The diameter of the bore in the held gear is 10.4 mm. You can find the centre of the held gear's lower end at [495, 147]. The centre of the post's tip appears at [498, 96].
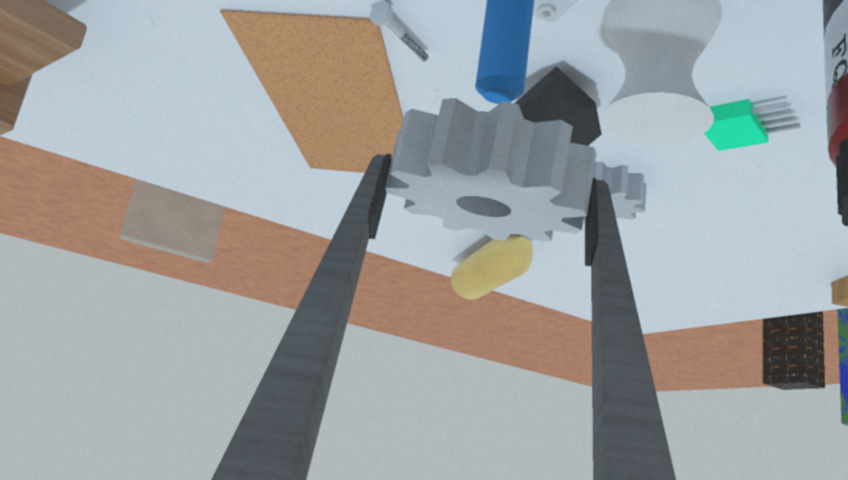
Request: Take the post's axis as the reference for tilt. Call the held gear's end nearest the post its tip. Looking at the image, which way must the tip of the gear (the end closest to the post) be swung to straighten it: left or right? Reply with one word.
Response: left

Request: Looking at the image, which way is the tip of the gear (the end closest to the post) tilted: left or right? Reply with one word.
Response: right

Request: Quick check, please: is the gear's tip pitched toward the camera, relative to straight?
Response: Yes

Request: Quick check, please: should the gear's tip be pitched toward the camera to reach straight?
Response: No
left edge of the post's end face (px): [482, 94]
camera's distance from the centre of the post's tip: 14.8 cm
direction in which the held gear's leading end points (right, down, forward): [0.21, -0.94, 0.28]
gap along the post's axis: 11 mm
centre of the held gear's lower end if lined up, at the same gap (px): [492, 147]
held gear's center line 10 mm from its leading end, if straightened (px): [489, 196]
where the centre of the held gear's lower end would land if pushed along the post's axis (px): [502, 96]
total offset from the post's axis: 1 mm
